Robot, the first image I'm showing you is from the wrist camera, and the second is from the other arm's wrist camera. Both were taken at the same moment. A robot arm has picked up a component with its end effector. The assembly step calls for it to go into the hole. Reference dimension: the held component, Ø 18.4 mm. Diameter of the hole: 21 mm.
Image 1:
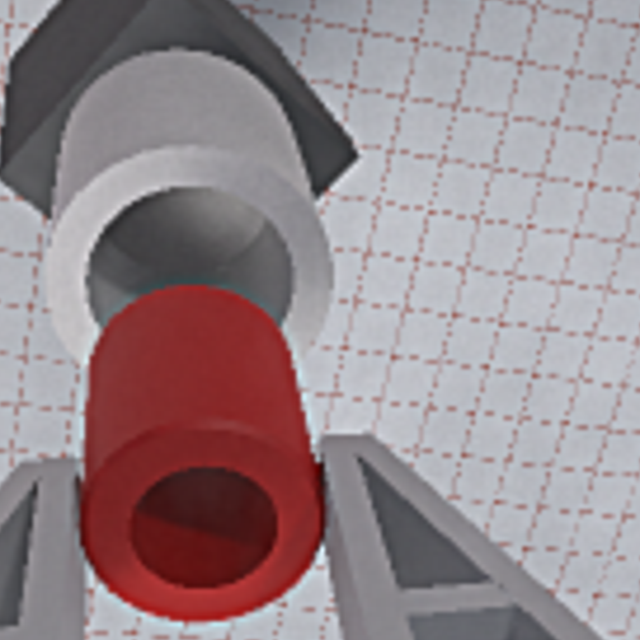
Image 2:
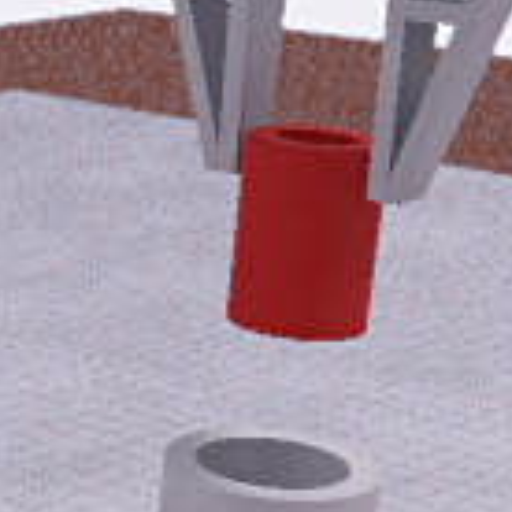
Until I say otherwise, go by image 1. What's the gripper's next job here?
It's lined up and straight, so guide it straight in.
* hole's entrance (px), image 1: (190, 284)
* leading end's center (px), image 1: (191, 379)
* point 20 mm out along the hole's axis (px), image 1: (199, 375)
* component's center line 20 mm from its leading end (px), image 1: (201, 499)
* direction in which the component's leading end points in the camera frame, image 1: [-0.12, -0.50, 0.86]
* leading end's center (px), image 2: (296, 322)
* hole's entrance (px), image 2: (272, 462)
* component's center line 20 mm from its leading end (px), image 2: (314, 169)
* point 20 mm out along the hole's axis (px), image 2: (289, 317)
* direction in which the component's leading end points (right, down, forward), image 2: [-0.08, 0.94, 0.34]
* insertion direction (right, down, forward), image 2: [-0.08, 0.94, 0.34]
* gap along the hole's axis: 19 mm
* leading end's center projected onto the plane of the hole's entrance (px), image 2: (279, 462)
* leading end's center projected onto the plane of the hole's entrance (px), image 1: (184, 291)

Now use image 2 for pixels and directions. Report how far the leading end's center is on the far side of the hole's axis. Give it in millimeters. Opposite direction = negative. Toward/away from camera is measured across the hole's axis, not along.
0

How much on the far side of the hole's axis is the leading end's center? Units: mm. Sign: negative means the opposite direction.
0
